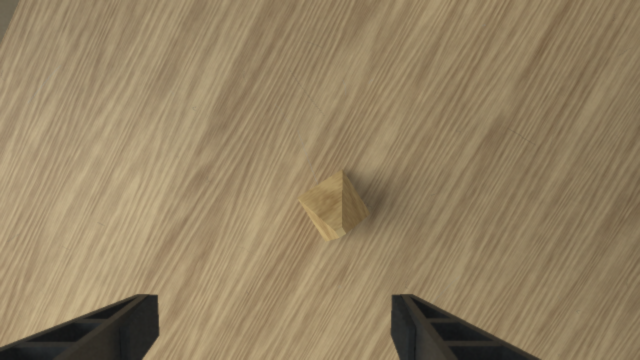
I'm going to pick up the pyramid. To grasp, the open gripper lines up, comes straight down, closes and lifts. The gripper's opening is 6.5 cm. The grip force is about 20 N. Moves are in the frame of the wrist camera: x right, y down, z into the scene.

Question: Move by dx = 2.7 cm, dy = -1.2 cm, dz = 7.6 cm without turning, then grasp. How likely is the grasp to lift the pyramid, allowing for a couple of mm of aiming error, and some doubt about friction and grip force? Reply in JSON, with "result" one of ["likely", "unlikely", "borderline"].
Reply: {"result": "borderline"}
